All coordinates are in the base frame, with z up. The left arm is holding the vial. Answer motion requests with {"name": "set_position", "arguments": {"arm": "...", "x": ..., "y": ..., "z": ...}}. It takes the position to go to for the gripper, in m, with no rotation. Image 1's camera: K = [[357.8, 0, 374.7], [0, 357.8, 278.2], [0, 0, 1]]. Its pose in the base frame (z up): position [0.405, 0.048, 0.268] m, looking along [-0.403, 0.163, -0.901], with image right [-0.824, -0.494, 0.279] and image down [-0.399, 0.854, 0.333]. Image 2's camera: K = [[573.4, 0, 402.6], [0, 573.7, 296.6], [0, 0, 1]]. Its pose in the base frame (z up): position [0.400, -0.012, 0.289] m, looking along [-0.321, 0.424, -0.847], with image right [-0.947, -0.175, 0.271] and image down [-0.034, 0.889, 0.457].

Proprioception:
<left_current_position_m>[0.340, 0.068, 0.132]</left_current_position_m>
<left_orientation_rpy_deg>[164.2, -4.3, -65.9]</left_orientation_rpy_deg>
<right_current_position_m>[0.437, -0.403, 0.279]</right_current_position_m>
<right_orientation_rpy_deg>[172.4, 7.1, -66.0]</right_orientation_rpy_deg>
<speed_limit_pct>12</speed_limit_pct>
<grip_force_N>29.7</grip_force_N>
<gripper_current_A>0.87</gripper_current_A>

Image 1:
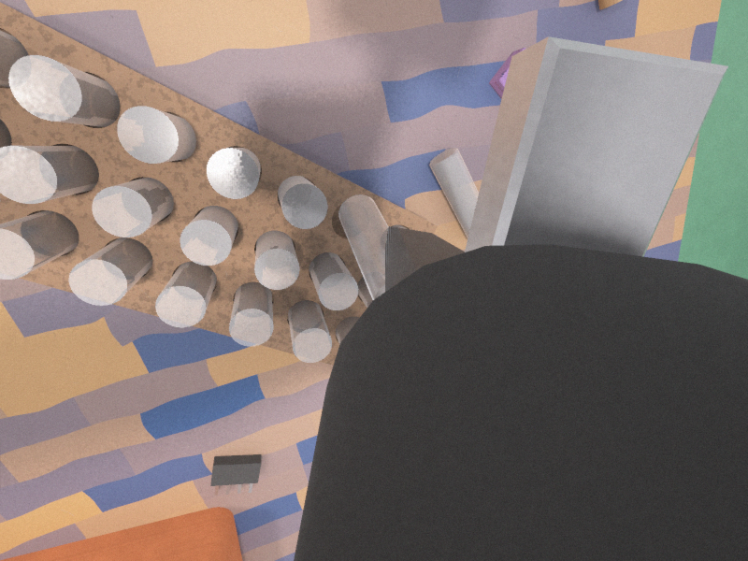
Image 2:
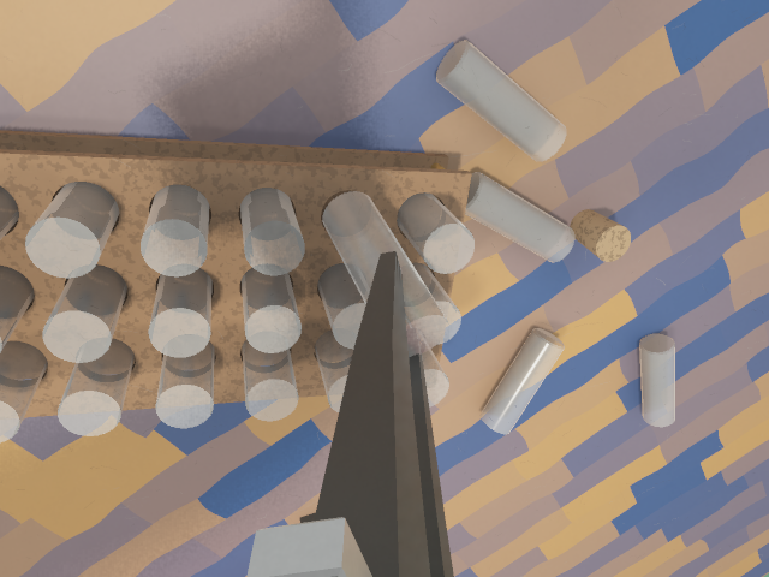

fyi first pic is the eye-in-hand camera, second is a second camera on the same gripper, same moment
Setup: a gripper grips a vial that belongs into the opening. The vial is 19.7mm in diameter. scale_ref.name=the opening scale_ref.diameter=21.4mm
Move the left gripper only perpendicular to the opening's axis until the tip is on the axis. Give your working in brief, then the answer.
Now at [0.340, 0.068, 0.132]
Move by [-0.004, 0.007, 0.000]
x: 0.340 - 0.004 = 0.336
y: 0.068 + 0.007 = 0.075
z: 0.132 + 0.000 = 0.132
Answer: {"name": "set_position", "arguments": {"arm": "left", "x": 0.336, "y": 0.075, "z": 0.132}}

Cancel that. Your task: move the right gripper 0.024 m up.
{"name": "set_position", "arguments": {"arm": "right", "x": 0.437, "y": -0.403, "z": 0.303}}

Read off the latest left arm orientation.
[164.2, -4.3, -65.9]
